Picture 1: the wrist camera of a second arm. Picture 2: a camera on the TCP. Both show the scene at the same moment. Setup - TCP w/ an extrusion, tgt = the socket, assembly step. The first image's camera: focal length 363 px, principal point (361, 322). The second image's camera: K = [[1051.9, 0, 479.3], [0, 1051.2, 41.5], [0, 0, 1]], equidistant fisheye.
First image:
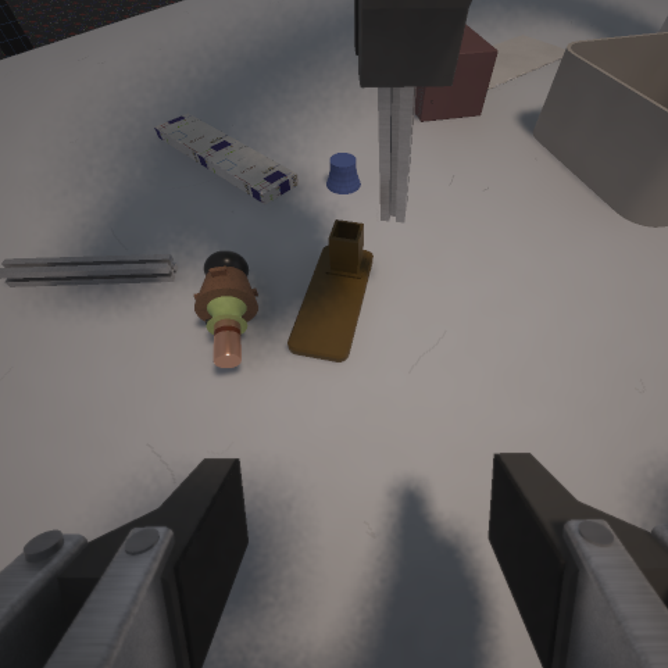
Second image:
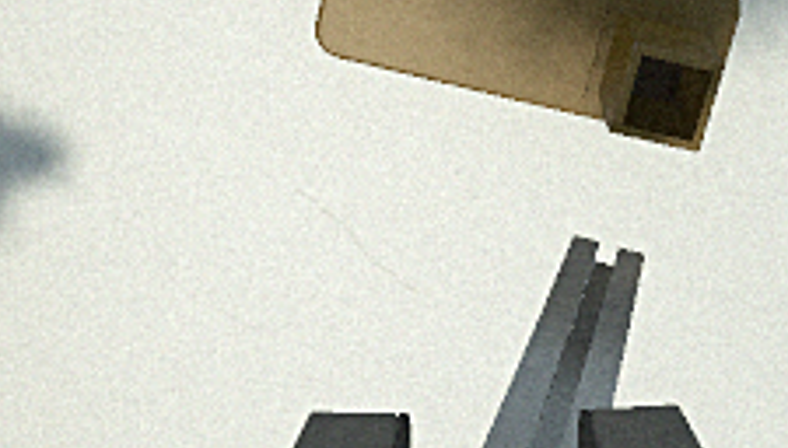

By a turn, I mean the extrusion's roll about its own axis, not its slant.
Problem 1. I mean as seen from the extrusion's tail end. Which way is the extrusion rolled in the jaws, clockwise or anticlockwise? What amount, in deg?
Clockwise, 14 deg
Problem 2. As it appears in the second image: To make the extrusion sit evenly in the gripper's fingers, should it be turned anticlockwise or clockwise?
Anticlockwise
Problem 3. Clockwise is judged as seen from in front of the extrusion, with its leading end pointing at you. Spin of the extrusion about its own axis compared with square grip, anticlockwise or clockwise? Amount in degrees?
Anticlockwise, 14 deg
